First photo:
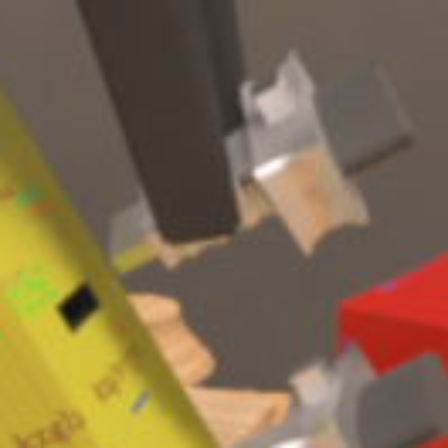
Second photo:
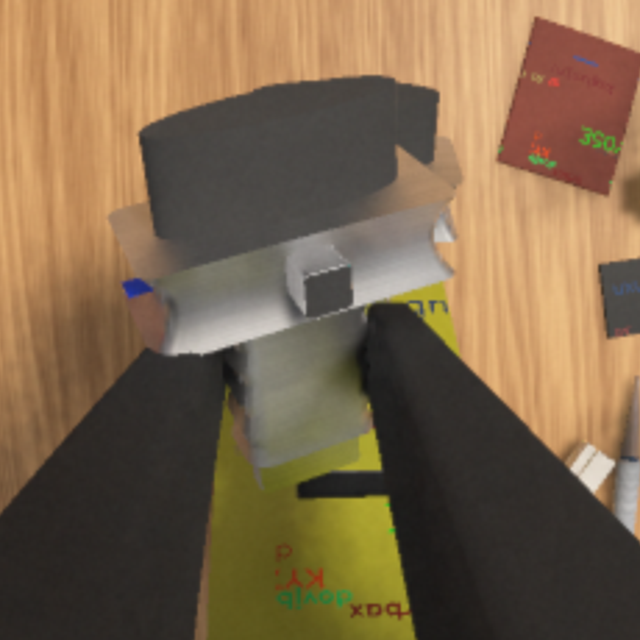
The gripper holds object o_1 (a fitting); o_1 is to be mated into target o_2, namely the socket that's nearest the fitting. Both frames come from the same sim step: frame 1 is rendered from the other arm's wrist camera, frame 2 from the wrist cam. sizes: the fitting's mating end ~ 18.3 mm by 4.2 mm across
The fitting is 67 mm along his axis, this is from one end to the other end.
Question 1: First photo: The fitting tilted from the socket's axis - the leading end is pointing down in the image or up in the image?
Up
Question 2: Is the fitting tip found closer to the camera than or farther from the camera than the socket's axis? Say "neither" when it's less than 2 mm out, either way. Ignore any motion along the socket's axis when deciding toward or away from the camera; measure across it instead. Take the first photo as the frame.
Farther
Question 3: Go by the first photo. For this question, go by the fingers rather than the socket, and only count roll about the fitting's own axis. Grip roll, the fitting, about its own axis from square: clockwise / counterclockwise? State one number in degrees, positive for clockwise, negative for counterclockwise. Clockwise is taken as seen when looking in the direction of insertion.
-21.9
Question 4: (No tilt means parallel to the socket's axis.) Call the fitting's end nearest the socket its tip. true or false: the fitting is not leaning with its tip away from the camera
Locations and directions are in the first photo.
true
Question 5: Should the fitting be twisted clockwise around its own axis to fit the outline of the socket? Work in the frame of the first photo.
Yes
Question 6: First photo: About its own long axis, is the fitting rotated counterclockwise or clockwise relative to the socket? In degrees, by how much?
22.2° counterclockwise
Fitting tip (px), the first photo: (115, 244)
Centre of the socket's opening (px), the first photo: (79, 306)
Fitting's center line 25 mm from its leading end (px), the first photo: (214, 192)
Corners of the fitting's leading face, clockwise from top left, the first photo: (112, 218), (121, 231), (119, 273), (109, 259)
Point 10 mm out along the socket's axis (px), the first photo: (116, 284)
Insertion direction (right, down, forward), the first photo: [-0.80, 0.50, 0.32]
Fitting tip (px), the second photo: (307, 470)
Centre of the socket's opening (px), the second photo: (352, 483)
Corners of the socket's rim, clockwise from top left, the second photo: (297, 472), (405, 469), (408, 494), (298, 498)
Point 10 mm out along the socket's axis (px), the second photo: (353, 446)
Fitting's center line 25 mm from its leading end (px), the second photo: (295, 356)
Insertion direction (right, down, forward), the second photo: [-0.06, 0.77, 0.64]
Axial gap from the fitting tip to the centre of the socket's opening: 11.2 mm
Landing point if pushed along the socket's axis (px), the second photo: (308, 512)
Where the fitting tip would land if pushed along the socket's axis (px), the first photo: (75, 268)
